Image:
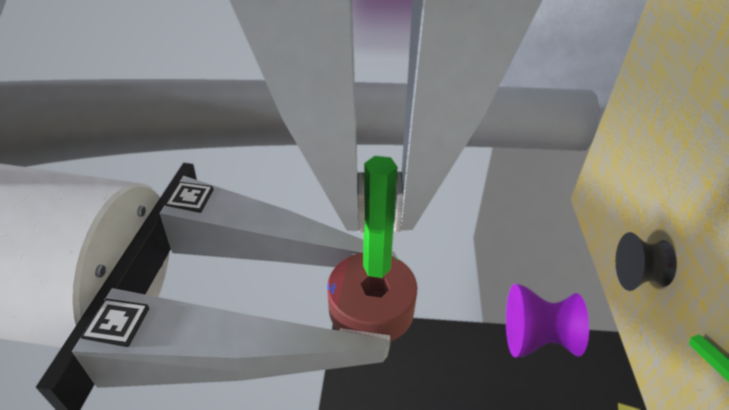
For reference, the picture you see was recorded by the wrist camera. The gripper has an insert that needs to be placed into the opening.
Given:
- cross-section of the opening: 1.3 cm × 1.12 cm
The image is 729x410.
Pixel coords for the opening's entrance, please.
(375, 285)

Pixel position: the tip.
(376, 267)

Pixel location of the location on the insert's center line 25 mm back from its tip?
(378, 223)

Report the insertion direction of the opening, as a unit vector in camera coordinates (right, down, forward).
[-0.02, 0.73, 0.68]

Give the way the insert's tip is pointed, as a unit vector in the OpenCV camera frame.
[-0.02, 0.73, 0.68]

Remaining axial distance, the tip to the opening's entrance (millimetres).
11.4 mm

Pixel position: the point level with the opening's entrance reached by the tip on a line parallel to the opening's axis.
(376, 285)

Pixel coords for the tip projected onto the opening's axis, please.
(376, 268)

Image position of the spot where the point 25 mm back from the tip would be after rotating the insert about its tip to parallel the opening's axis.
(379, 223)

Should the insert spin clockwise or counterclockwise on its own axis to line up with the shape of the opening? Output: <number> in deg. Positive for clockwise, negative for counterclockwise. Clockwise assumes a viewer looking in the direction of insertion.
0

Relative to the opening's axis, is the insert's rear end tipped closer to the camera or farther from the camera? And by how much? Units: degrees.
0°

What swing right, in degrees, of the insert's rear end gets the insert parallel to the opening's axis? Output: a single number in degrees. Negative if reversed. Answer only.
0
